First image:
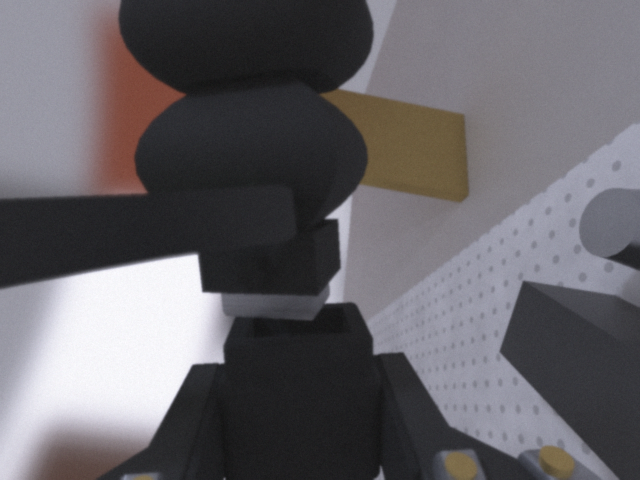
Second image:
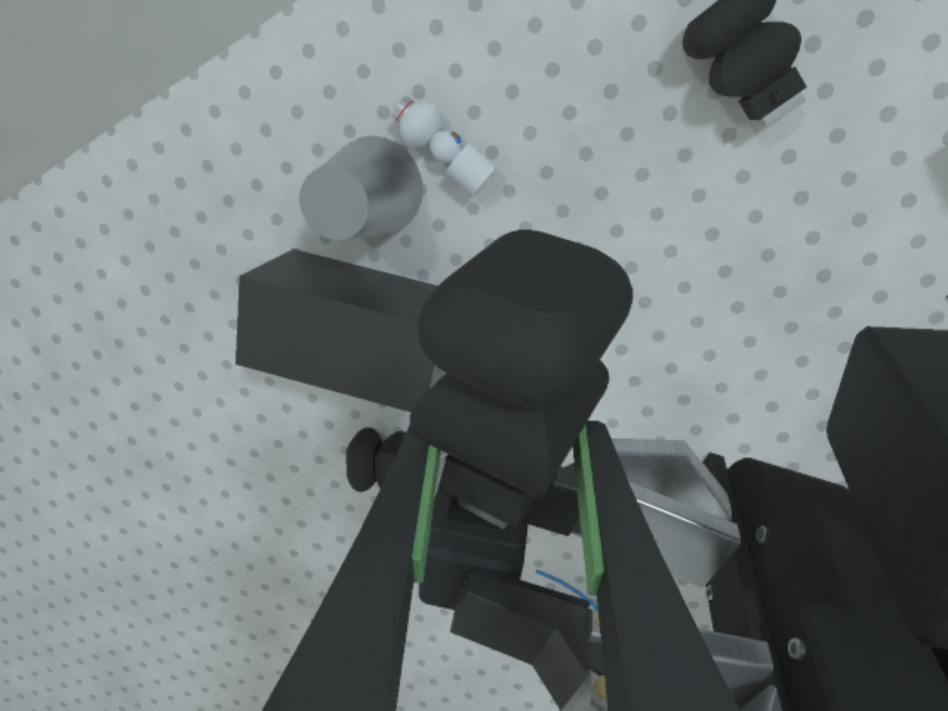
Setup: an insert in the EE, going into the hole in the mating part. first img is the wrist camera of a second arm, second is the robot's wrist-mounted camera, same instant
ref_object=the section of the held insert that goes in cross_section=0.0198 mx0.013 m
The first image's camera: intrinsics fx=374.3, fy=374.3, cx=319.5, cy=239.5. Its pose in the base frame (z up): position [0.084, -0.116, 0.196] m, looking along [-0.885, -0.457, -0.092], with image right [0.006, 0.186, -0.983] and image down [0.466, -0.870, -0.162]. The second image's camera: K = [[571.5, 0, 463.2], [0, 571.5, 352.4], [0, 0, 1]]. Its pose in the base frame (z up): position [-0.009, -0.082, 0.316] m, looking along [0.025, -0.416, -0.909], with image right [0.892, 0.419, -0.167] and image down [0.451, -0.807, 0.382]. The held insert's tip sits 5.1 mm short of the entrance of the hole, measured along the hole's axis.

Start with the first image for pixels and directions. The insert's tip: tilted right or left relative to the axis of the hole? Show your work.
Tip at (279, 307)
50 mm back along its center line: (258, 61)
If it were straight, that would be at (267, 61)
The difference has a component of 9.6 px left
At about 5.19 px/mm, that's 9.6 / 5.19 = 1.8 mm
Its tail end leans asin(1.8 / 50) = 2° that way, so its tip points right
Answer: Right

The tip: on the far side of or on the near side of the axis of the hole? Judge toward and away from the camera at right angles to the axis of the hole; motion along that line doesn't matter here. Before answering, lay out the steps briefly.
The first image: tip at (279, 307), hole at (298, 321)
The second image: tip at (498, 492), hole at (483, 490)
Let g be the gap along the axis, d the offset away from the first image's camera, and s the offset to the right in the first image
s ≈ -4.1 mm
In the first image it looks 3.2 mm out along the axis: 0.93 g + 0.37 d + 0.01 s = 3.2
In the second image it looks 3.9 mm across the axis (right is positive): -1.0 d + 0.02 s = 3.9
Solving: g = 5.1 mm, d = -4.0 mm
Answer: Near side

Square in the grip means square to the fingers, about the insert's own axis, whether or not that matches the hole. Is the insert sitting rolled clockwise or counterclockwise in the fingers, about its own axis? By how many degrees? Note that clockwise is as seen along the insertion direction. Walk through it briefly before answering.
Across its tip, its midline runs from (240, 305) to (320, 308)
Square in the fingers, that would run from (235, 312) to (321, 301)
So it's rolled about 26° clockwise
Answer: Clockwise, 26 degrees

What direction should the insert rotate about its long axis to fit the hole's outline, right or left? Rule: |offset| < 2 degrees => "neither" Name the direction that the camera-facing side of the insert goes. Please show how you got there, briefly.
Across its tip, its midline runs from (240, 305) to (320, 308)
Matched to the hole, that would run from (235, 310) to (322, 303)
So it's rolled about 19° left
Answer: Right
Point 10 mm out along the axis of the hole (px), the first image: (296, 279)
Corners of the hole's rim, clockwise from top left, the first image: (252, 311), (342, 307), (352, 332), (244, 338)
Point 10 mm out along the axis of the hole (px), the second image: (487, 464)
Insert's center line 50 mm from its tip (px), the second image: (526, 333)
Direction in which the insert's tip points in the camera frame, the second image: [-0.08, 0.79, 0.61]
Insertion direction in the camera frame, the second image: [-0.08, 0.81, 0.58]
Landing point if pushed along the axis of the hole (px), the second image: (496, 505)
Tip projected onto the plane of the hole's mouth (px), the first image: (280, 329)
